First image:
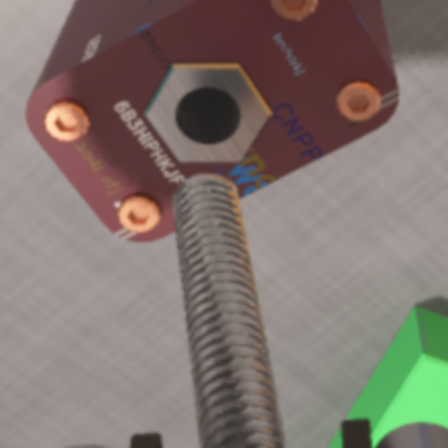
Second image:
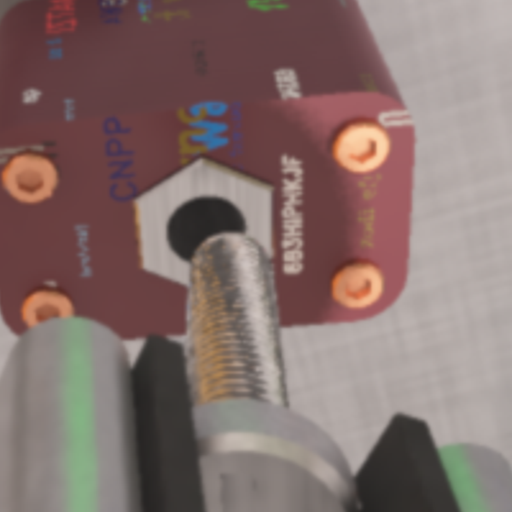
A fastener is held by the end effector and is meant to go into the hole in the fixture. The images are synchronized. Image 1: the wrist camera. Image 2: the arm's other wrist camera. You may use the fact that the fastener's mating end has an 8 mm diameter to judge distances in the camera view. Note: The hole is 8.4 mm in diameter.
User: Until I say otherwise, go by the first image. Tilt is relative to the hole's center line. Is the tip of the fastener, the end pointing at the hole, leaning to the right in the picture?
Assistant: No
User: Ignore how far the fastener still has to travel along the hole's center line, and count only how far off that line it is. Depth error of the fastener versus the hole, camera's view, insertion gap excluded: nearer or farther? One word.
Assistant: farther
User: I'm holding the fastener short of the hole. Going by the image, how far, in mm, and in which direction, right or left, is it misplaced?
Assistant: 0.9 mm, right
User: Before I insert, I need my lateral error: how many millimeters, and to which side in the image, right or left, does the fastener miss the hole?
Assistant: 0.9 mm, right
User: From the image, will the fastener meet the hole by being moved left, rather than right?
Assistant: Yes
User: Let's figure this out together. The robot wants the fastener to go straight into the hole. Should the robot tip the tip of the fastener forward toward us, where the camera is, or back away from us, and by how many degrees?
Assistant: Back away from us, 6.4 degrees.
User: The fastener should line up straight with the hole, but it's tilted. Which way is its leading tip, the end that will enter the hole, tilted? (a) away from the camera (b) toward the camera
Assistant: b
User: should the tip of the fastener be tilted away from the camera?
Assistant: yes
